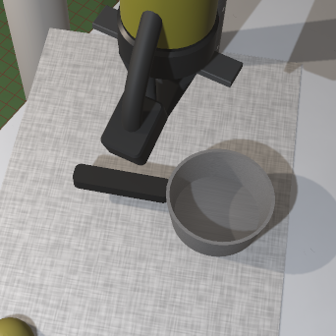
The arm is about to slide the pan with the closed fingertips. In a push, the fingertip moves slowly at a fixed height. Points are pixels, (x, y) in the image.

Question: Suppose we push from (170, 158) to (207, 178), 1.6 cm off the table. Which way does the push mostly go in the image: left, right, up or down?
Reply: right

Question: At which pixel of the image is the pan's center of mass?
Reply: (209, 206)

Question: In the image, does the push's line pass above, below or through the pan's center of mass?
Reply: Above it

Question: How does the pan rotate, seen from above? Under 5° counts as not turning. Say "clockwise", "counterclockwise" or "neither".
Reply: clockwise
